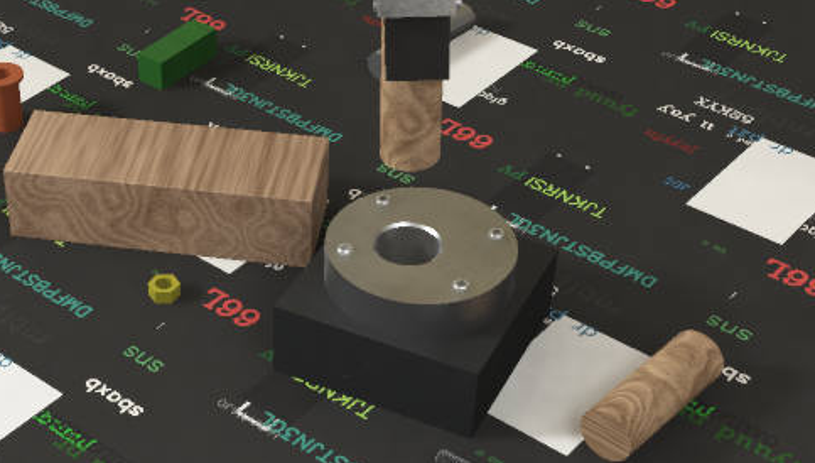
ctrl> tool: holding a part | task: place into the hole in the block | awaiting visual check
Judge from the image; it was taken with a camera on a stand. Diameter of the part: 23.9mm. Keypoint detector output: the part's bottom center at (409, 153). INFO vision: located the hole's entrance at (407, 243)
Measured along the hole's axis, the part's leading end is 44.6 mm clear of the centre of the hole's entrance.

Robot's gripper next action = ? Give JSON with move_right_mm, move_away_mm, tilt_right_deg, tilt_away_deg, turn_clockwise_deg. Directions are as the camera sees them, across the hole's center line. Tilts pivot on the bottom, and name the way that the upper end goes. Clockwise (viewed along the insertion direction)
{"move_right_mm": 1.6, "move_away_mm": -1.1, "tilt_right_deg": 2, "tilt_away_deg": 2, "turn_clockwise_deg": 0}
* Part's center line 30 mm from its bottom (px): (411, 90)
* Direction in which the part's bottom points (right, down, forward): [0.07, 0.74, 0.66]
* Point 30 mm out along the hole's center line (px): (411, 185)
